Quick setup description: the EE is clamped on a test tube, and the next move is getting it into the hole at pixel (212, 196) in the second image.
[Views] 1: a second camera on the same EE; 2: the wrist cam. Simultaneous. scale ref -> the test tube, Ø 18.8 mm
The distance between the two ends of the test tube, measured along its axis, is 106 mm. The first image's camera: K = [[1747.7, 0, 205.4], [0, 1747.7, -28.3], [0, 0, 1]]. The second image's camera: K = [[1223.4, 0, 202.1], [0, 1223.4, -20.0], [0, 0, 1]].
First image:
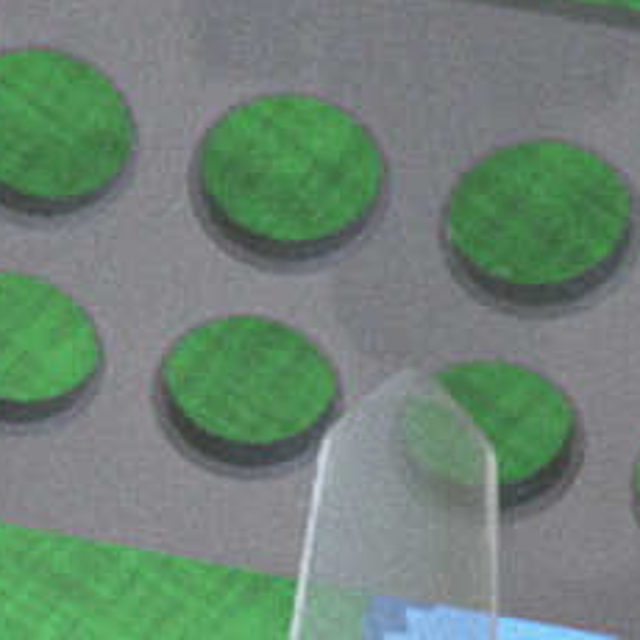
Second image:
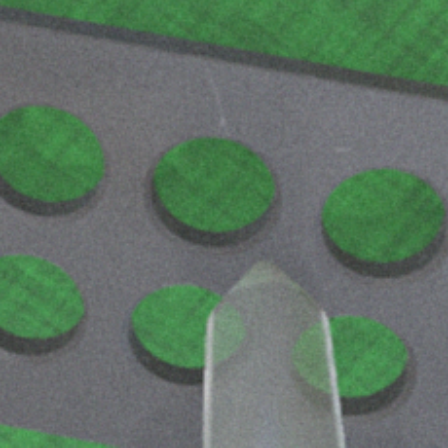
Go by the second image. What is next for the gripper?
Tilt the test tube's back end 4 degrees to the left, pivoting on its leading end. Move the test tube 10.0 mm to the left and 10.0 mm nearer to the camera. Then guide it straight in.

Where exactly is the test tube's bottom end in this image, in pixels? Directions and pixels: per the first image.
[414, 384]

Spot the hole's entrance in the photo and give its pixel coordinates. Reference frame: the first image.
[487, 443]

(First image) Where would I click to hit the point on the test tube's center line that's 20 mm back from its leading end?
[406, 491]

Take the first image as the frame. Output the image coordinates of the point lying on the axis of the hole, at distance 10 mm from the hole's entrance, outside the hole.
[492, 495]

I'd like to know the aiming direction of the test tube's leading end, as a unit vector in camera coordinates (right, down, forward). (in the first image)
[0.15, -0.33, 0.93]

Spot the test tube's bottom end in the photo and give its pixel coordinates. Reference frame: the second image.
[264, 272]

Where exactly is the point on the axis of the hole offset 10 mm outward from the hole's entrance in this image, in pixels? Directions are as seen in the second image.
[207, 228]

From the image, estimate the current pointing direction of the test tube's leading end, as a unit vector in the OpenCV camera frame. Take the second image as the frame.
[0.02, -0.33, 0.94]

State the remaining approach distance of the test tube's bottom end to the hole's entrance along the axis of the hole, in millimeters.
5.0 mm

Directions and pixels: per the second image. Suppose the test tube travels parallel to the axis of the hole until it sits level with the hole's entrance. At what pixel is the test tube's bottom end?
[265, 256]

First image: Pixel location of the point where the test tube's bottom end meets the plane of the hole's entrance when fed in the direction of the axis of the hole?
[413, 360]
